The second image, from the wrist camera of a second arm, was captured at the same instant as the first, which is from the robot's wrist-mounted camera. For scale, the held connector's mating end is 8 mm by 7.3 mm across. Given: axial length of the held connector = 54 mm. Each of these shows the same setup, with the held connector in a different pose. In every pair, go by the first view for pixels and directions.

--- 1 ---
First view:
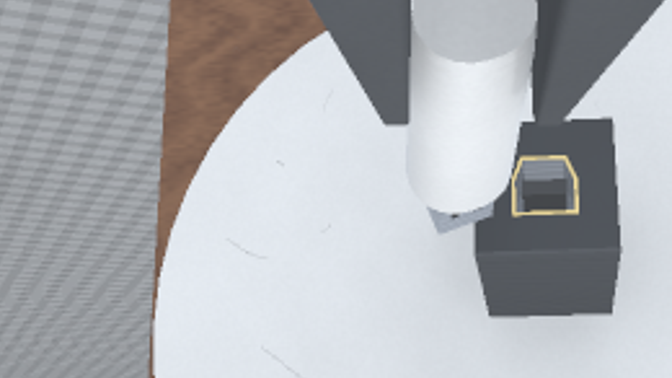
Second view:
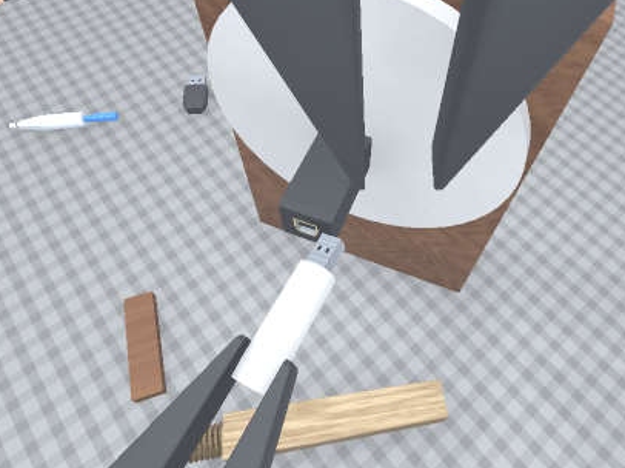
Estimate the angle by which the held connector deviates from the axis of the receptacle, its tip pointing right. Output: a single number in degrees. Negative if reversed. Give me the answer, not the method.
-7

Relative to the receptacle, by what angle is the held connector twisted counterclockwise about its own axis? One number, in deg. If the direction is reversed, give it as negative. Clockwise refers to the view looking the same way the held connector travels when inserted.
22

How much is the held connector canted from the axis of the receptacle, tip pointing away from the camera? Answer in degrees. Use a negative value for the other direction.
-4

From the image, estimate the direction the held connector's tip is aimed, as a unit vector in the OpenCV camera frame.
[0.00, 0.43, 0.90]

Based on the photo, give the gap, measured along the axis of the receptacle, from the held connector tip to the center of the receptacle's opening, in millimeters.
2.2 mm

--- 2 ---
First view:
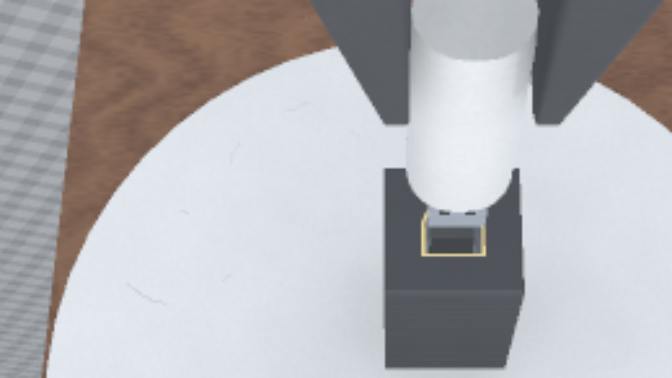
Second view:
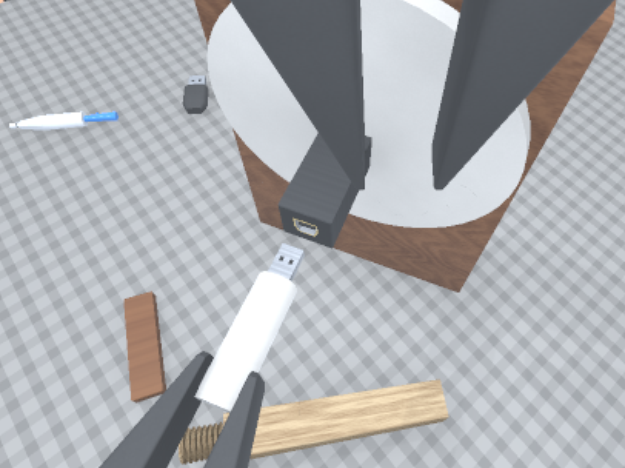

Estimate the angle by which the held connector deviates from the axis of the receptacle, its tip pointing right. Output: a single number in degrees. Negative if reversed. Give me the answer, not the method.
0

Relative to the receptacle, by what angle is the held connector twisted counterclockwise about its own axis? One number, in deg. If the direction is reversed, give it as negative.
0

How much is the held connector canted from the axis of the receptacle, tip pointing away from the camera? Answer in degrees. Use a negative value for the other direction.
0

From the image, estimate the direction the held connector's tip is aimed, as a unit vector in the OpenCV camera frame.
[0.00, 0.43, 0.90]

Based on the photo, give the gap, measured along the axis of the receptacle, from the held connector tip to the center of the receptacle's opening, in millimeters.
9.8 mm
